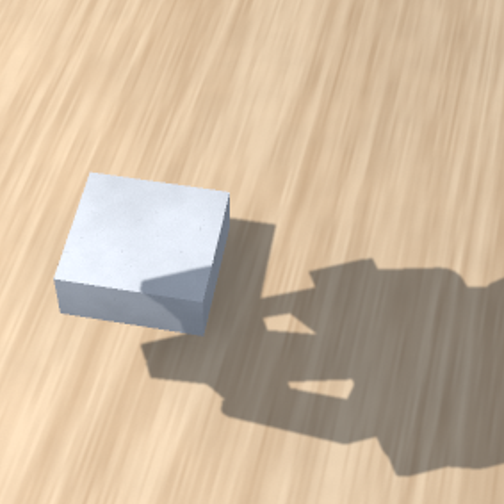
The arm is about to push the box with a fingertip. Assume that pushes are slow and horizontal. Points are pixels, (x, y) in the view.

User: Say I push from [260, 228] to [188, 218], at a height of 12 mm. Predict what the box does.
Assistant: It slides, and turns counterclockwise by about 30° (seen from above).
